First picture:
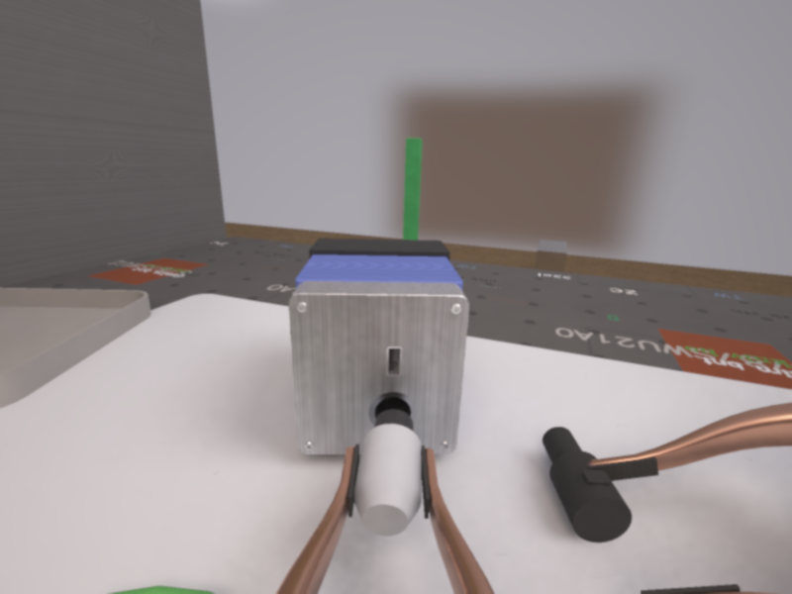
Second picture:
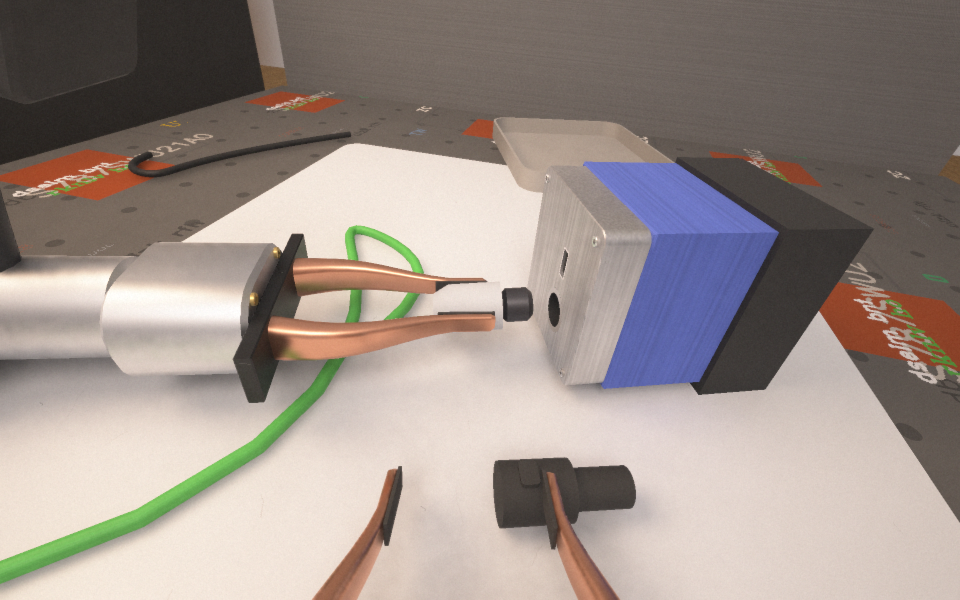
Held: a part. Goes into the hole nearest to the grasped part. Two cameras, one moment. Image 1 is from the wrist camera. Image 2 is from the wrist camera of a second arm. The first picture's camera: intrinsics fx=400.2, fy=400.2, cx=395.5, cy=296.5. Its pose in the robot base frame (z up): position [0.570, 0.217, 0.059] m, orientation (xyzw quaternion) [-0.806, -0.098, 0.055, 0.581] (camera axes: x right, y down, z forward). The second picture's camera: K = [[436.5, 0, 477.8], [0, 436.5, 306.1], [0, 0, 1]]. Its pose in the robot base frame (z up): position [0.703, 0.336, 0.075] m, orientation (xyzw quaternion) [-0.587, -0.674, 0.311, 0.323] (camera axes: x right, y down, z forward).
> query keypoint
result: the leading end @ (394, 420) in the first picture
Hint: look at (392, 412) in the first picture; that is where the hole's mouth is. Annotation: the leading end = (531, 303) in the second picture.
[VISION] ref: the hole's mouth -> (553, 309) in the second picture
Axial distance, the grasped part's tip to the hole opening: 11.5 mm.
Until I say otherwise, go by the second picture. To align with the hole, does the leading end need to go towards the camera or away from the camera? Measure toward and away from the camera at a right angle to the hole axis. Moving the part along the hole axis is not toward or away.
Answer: Away
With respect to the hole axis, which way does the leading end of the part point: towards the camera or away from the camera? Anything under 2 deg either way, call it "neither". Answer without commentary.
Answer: Towards
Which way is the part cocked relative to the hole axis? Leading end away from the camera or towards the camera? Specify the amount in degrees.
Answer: 8 deg towards
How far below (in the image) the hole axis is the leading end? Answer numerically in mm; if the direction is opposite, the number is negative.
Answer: -3
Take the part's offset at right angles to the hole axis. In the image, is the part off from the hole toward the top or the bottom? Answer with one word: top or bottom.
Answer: top
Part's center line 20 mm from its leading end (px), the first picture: (390, 459)
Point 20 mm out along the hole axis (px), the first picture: (394, 443)
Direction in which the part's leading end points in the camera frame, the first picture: [0.06, -0.41, 0.91]
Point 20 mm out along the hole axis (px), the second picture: (512, 311)
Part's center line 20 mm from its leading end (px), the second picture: (487, 306)
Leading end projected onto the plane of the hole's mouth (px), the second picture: (555, 302)
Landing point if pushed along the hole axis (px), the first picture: (393, 404)
